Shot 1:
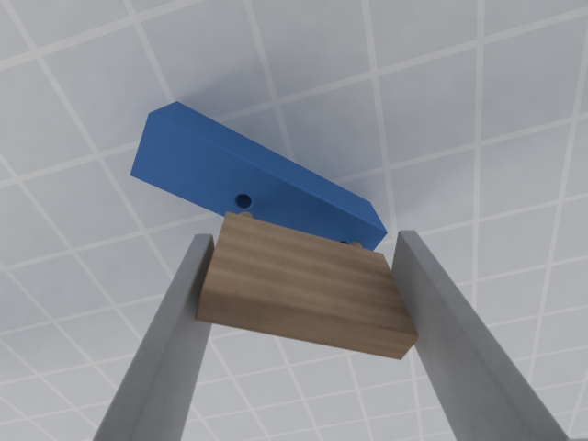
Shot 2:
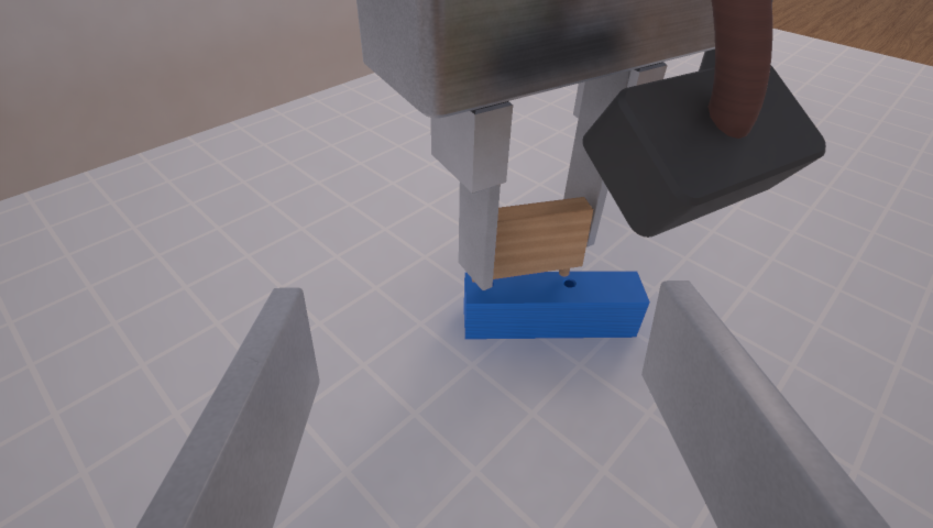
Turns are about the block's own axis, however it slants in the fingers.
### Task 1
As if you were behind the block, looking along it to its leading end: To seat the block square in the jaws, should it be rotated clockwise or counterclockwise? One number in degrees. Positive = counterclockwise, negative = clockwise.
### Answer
19

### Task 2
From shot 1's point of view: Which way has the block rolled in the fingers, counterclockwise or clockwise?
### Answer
Clockwise

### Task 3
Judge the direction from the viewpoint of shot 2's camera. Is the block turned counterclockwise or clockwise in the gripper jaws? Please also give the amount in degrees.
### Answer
Clockwise, 19°
